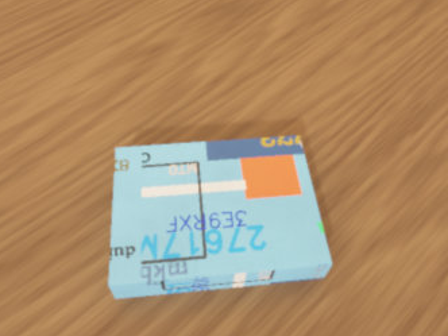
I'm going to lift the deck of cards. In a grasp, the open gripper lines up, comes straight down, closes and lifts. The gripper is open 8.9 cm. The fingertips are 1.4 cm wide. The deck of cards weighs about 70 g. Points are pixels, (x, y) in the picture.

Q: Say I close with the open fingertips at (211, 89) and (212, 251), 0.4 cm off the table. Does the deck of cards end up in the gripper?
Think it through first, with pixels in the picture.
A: Way in: a finger hits the deck of cards at (199, 241).
Answer: No
